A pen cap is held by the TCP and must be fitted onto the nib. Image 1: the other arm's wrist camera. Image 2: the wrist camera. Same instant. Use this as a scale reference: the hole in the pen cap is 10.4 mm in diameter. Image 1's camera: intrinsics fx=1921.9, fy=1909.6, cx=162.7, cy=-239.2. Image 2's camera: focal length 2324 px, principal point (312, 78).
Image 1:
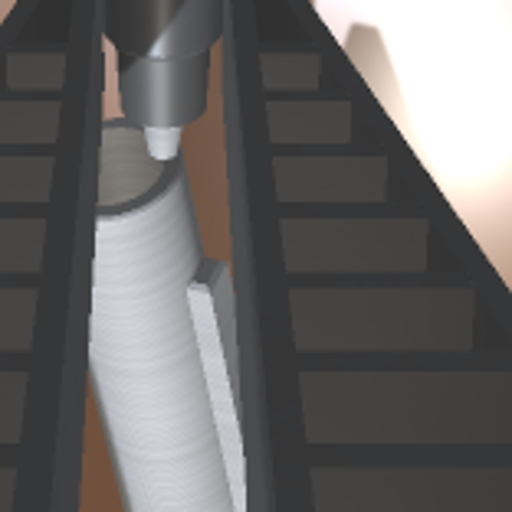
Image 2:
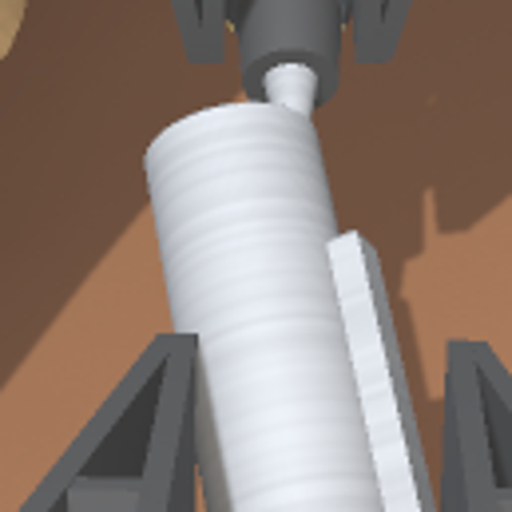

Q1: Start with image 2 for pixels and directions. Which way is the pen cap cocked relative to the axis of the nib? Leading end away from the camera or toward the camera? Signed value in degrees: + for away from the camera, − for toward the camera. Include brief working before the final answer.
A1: If it were straight, the pen cap would be seen about 50° from end-on
It's seen about 60° from end-on
Its back end leans 60 - 50 = 10° away from the camera, so its leading end points toward the camera
So: -10

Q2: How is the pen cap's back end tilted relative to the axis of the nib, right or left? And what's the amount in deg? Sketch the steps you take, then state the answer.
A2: Leading end at (230, 146)
20 mm back along its center line: (276, 375)
If it were straight, that would be at (233, 356)
The difference has a component of 42.4 px right
At about 13.53 px/mm, that's 42.4 / 13.53 = 3.1 mm
Its back end leans asin(3.1 / 20) = 9° that way, so its leading end points left
So: Right, 9°
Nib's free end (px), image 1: (163, 151)
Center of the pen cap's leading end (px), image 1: (109, 166)
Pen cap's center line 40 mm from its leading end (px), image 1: (177, 450)
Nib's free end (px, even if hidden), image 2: (292, 128)
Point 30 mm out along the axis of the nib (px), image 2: (303, 451)
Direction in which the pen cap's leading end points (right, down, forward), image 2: [-0.19, -0.84, 0.51]
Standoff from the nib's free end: 1.7 mm
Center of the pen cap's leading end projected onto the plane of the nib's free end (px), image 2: (230, 130)
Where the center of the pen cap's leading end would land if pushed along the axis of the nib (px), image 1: (109, 150)

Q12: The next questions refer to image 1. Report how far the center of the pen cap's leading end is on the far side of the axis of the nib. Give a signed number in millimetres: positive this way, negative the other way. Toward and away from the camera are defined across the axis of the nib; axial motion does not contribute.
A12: 0.2

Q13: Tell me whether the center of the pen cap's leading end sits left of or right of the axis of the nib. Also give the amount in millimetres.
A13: Left, 4.9 mm

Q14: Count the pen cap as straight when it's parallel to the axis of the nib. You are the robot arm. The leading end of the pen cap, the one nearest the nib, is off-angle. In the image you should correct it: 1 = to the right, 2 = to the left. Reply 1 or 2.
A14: 1

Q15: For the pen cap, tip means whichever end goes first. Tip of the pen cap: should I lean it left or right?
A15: Right.
